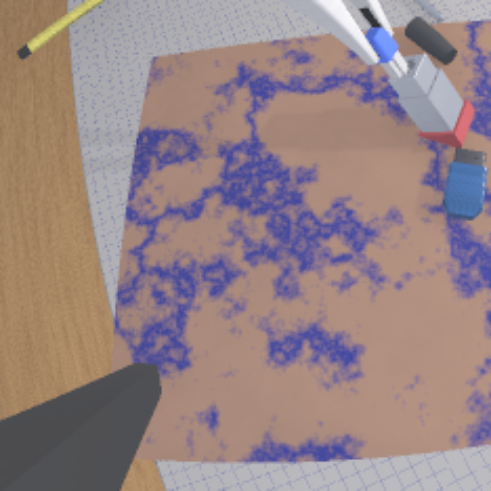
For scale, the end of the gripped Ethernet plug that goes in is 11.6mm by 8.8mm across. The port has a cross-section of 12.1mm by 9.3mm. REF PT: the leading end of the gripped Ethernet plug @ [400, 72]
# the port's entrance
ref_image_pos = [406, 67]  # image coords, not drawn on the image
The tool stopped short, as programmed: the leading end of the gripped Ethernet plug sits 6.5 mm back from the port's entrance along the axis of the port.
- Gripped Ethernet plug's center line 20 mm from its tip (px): [382, 49]
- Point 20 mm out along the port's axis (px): [390, 44]
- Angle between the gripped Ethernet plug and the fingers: 0°
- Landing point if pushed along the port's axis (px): [405, 79]
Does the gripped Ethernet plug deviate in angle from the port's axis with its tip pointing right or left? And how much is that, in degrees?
0°
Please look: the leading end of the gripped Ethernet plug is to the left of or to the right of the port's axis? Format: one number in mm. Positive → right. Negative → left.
-5
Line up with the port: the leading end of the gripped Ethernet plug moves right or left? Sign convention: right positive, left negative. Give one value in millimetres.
5
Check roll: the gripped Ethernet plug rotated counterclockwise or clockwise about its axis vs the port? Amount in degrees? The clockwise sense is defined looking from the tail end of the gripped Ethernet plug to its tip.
Can't tell exactly from this view: probably between 13° clockwise and 36° counterclockwise. I'd look again from closer, or from another side.
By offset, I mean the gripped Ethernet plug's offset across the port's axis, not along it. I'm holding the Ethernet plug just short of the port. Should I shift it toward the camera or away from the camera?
I should shift it away from the camera.
